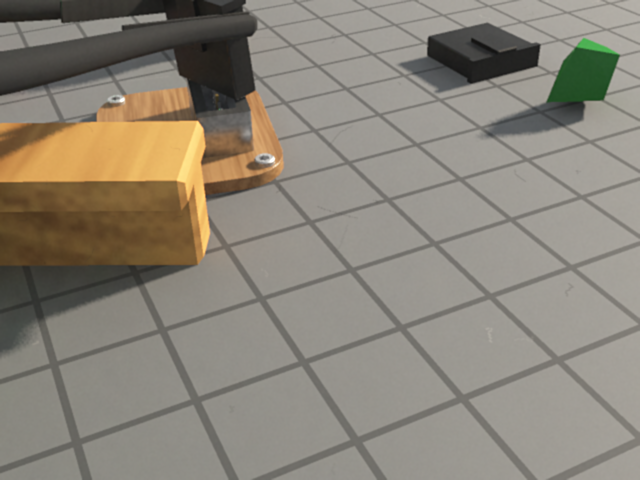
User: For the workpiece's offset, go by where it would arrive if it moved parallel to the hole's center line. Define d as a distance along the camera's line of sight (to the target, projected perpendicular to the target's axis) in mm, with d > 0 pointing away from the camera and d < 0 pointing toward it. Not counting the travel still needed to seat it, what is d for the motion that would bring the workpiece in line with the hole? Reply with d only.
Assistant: -1.8
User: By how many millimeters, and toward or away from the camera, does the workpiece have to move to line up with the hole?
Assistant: 1.8 mm toward the camera.
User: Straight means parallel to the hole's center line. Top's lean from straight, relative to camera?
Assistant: 3.0° toward the camera.
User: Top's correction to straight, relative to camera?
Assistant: 3.0° away from the camera.
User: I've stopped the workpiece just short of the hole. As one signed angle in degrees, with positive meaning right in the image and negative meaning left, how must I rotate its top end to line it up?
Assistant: 4.2°
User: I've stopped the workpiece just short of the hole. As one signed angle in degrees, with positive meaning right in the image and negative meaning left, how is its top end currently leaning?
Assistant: -4.2°
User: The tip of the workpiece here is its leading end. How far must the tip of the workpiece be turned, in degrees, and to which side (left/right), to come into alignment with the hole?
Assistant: 4.2 degrees, left
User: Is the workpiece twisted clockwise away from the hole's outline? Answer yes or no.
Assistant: No
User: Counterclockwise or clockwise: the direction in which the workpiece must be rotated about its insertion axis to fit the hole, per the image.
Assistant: clockwise
